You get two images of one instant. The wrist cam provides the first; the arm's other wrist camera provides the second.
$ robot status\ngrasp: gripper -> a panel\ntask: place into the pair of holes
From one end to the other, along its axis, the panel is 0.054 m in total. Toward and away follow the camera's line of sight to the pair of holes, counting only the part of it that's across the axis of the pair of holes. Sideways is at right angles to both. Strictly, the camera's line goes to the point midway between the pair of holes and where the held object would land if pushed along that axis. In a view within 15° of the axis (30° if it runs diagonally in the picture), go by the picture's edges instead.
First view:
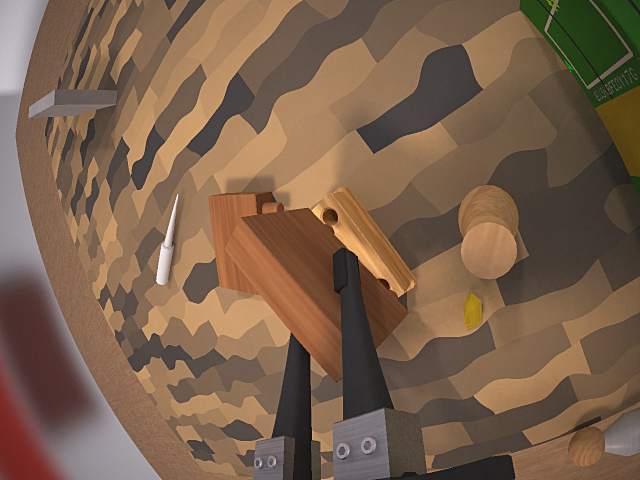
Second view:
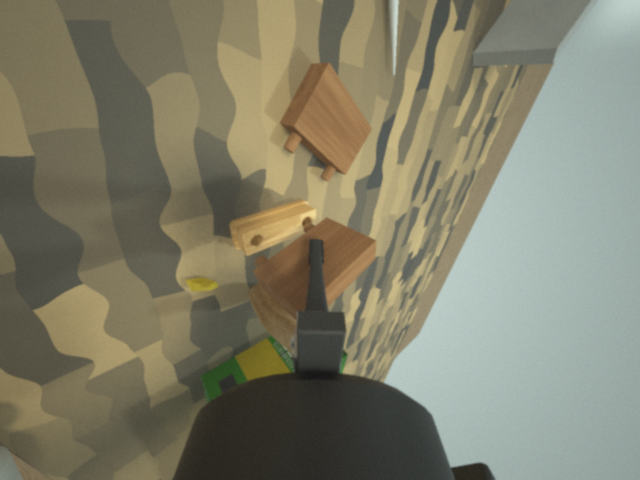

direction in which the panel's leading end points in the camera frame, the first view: [0.55, -0.16, 0.82]
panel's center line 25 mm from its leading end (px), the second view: [309, 258]

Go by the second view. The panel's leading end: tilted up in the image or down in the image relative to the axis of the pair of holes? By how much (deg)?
5° down

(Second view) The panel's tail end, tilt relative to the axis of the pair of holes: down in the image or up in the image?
up

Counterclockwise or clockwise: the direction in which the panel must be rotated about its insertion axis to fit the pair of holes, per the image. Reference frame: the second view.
clockwise
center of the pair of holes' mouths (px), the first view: [355, 252]
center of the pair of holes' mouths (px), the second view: [283, 231]
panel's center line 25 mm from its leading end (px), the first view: [330, 278]

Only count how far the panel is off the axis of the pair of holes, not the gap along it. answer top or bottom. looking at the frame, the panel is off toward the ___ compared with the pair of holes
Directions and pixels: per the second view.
bottom

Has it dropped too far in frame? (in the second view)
Yes
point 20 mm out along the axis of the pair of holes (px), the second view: [300, 243]

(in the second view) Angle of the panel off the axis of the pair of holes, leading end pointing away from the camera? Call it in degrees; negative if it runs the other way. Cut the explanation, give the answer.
-2

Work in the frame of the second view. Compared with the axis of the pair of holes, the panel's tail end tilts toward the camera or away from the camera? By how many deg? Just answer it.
2° away
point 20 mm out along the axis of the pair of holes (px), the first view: [337, 263]
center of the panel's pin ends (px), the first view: [358, 264]

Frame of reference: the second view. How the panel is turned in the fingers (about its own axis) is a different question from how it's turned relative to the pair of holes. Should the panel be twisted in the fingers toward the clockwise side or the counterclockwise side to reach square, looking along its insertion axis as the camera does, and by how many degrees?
the clockwise side, 11 degrees

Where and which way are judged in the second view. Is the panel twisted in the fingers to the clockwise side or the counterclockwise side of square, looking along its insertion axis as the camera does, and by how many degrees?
the counterclockwise side, 11 degrees
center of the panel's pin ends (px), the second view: [284, 242]
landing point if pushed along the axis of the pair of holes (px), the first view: [365, 258]
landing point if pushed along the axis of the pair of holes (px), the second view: [277, 236]

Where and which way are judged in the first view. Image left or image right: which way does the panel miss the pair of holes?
Image right
